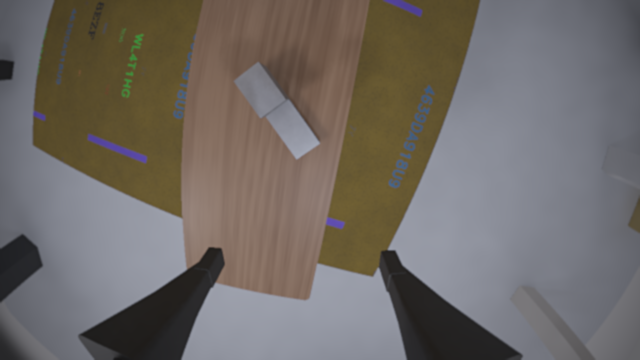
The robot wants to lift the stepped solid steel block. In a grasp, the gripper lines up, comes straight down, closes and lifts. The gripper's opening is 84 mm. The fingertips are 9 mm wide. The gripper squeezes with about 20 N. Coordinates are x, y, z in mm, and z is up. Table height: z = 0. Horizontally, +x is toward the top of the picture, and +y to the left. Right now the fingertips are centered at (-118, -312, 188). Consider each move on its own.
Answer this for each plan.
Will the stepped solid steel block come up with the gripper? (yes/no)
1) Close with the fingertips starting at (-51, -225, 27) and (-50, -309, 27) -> no
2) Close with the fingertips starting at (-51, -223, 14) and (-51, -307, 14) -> no
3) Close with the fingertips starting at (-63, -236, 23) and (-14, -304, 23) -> yes
